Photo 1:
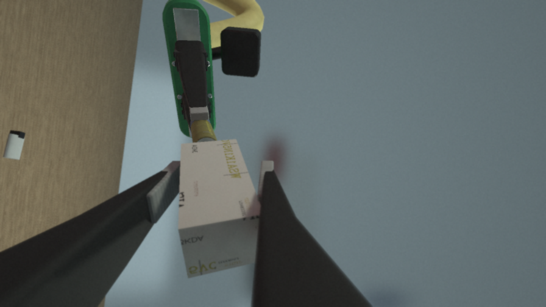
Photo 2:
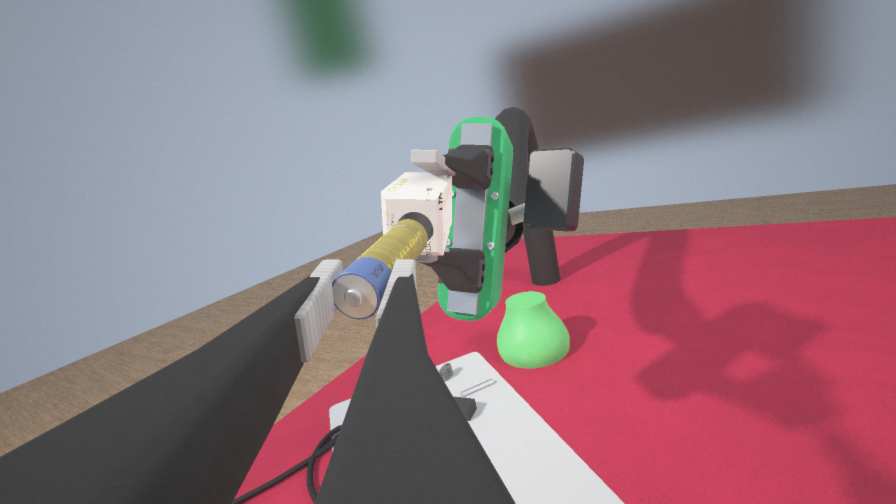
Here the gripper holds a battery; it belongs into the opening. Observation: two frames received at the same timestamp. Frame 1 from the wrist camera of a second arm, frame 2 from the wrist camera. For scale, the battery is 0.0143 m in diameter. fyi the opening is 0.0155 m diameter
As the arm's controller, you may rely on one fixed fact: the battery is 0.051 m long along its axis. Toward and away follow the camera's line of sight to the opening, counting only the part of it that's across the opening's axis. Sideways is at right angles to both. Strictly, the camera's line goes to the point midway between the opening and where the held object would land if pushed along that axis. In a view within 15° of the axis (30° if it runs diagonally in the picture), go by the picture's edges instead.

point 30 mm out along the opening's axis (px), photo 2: (400, 255)
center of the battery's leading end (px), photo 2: (410, 236)
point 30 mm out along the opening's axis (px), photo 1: (203, 133)
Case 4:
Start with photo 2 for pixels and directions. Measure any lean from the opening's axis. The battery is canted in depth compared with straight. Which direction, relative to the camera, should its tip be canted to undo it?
Away from the camera
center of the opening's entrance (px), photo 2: (414, 230)
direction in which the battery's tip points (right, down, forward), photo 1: [0.33, 0.38, -0.86]
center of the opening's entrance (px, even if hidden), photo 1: (207, 158)
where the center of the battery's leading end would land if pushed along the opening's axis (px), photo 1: (208, 158)
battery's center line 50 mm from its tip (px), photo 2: (354, 297)
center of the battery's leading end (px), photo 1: (206, 148)
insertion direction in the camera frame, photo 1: [0.29, 0.51, -0.81]
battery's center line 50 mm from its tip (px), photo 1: (200, 124)
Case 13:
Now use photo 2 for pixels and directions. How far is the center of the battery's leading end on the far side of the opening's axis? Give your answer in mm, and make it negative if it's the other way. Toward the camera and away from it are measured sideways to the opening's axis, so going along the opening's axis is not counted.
0
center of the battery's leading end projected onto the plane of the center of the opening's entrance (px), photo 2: (414, 229)
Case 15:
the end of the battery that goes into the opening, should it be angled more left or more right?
left
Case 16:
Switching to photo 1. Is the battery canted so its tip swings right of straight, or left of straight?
Right
